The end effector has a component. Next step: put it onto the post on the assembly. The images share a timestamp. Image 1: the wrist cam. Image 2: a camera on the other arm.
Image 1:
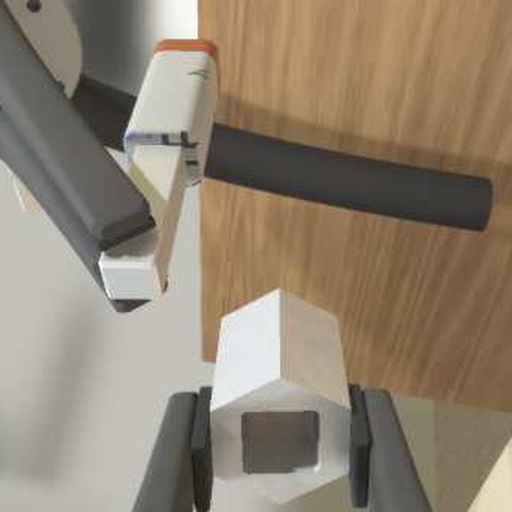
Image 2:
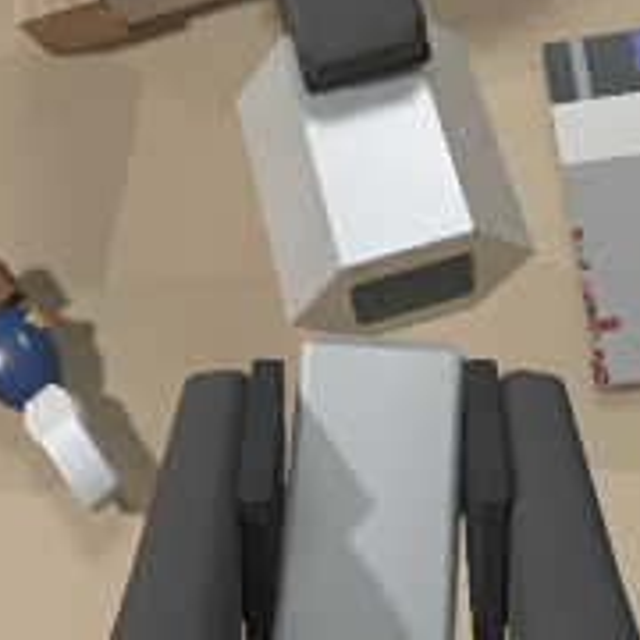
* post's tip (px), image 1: [130, 284]
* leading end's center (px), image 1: [279, 344]
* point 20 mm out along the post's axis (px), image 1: [108, 364]
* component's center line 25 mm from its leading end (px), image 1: [280, 436]
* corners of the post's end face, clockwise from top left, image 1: [102, 267], [150, 268], [157, 299], [110, 298]
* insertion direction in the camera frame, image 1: [0.03, -0.63, 0.78]
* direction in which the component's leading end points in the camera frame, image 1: [-0.02, -0.33, 0.94]
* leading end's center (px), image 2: [414, 290]
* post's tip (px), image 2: [387, 354]
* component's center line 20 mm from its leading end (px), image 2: [364, 119]
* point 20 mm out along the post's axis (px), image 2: [402, 118]
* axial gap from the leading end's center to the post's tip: 14.7 mm
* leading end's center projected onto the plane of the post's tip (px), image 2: [405, 440]
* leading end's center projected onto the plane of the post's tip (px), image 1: [282, 287]
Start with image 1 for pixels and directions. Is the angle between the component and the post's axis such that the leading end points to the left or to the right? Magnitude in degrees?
right, 1 deg
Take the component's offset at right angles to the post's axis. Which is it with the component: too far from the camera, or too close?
Too close to the camera, 6.2 mm.
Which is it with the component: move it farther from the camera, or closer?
Move it farther from the camera, 6.2 mm.
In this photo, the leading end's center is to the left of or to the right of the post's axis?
right
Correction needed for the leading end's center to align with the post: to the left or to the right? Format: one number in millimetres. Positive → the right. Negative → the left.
-33.5
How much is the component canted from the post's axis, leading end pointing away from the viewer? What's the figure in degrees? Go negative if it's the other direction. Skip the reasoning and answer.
20
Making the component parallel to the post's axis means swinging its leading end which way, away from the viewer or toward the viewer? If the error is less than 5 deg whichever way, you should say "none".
toward
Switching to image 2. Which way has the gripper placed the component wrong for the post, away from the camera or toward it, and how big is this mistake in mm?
Away from the camera, 34.0 mm.
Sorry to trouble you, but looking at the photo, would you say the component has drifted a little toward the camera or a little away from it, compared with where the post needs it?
away
